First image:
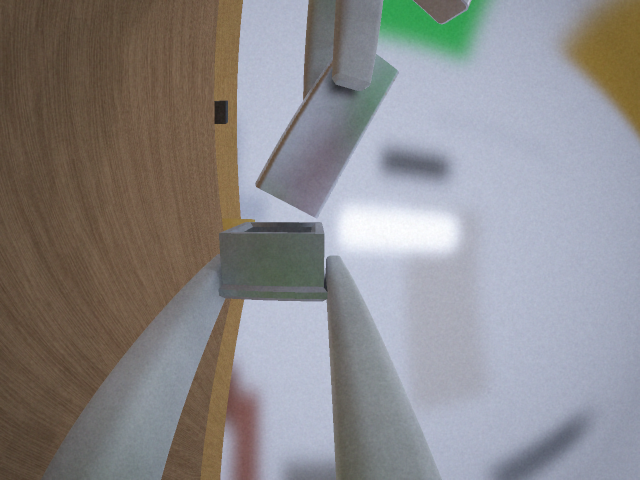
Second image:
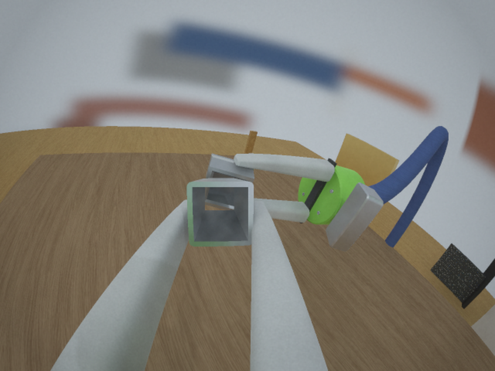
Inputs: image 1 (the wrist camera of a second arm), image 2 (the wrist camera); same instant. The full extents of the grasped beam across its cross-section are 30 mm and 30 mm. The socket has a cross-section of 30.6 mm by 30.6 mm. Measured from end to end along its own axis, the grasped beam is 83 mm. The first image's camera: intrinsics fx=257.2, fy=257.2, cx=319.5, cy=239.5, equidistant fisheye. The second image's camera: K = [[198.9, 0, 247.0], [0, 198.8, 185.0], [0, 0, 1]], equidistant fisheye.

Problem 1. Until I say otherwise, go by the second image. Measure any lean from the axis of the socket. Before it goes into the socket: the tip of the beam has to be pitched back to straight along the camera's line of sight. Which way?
Toward the lens

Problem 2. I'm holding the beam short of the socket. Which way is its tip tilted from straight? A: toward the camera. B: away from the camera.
B

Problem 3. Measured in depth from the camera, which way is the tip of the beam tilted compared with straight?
Away from the camera

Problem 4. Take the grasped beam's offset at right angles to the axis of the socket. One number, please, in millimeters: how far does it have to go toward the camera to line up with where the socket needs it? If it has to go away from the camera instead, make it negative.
-2.8 mm

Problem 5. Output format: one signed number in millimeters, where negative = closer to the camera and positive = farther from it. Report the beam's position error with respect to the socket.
-2.8

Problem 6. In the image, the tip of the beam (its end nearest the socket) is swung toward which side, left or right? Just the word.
left

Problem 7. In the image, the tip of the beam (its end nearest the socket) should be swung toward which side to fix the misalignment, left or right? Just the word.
right

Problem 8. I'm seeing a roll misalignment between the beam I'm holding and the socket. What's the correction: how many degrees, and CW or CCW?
16° CW

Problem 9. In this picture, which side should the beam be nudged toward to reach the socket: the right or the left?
It should be nudged toward the right.
